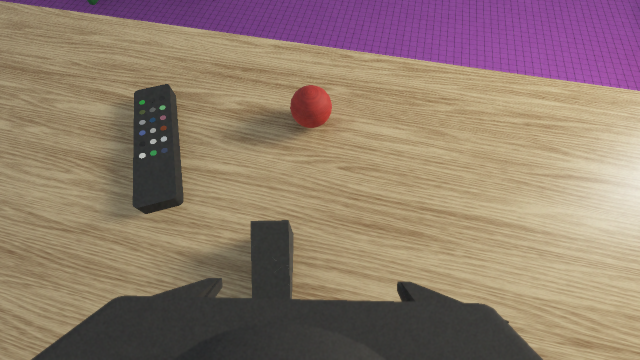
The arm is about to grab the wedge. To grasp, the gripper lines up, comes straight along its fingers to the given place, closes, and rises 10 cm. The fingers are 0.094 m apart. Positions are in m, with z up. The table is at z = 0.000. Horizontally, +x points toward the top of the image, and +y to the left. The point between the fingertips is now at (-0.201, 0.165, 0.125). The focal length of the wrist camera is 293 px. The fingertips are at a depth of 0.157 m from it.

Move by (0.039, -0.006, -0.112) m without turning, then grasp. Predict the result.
A finger hits the wedge on the way in.

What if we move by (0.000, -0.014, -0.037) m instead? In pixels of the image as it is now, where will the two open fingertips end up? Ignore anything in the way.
(262, 290) and (407, 293)

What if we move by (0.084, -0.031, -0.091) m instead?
(298, 202) and (398, 204)

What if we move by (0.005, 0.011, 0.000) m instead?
(204, 273) and (376, 276)
